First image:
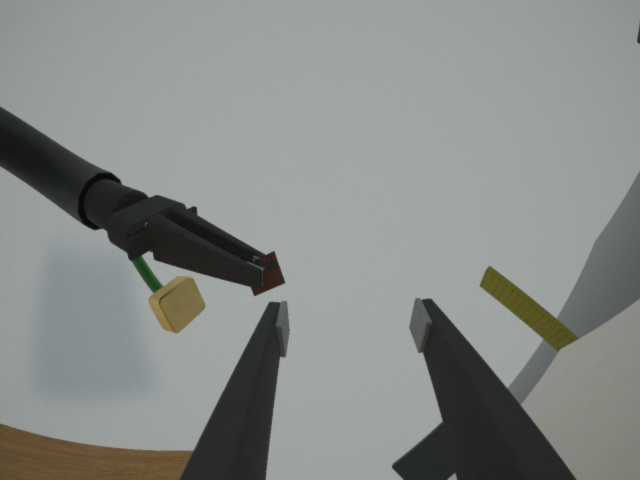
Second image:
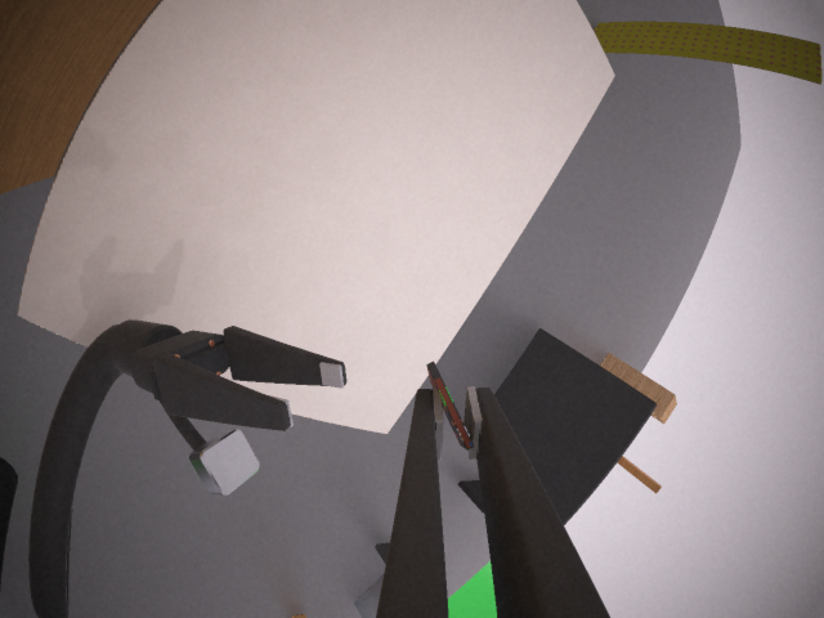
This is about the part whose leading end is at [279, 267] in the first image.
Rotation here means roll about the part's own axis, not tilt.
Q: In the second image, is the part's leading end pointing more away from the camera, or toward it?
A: away

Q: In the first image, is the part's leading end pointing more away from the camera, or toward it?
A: toward

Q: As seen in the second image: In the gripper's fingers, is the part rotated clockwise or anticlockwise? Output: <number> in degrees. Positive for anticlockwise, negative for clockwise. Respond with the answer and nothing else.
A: +24

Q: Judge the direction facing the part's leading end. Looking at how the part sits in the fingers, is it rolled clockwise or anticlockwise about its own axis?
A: clockwise

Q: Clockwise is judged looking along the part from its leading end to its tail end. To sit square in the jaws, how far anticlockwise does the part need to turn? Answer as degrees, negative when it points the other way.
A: +24

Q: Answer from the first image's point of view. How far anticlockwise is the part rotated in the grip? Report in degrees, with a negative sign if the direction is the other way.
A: -24
